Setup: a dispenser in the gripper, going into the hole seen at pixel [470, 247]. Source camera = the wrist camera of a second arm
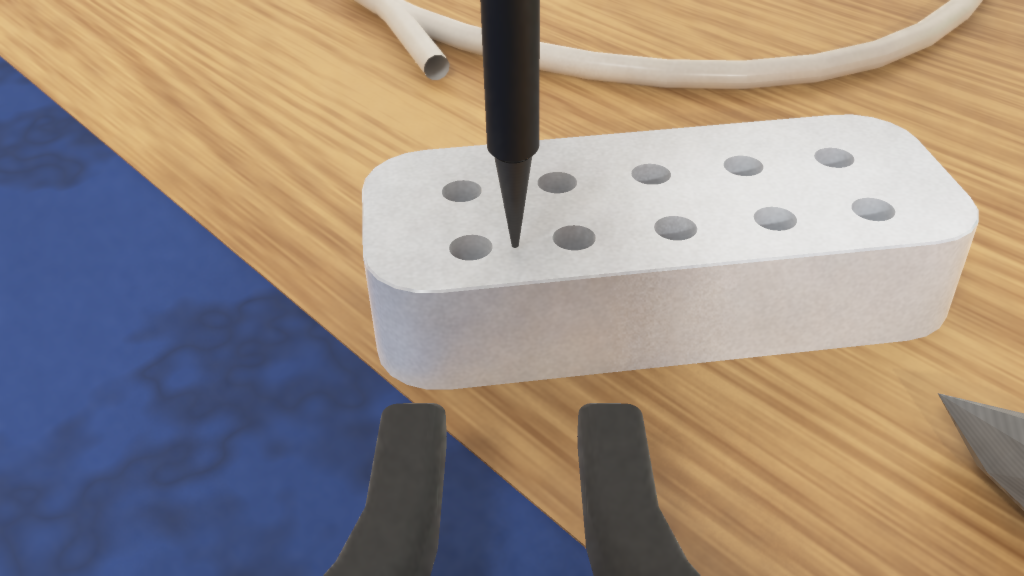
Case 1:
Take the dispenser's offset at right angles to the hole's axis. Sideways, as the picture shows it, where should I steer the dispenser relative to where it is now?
Further left
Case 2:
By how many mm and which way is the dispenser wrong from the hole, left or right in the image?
7 mm right
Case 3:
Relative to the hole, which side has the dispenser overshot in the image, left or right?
Right
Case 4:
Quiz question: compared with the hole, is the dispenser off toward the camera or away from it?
Toward it
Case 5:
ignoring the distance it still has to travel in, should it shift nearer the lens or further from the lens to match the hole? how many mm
further from the lens, 1 mm
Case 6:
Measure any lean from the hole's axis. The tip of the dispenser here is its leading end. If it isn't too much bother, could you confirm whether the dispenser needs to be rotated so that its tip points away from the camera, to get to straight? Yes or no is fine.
No
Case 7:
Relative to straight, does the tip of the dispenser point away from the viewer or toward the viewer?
away
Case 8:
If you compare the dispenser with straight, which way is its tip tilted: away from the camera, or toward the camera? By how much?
Away from the camera, 8 degrees
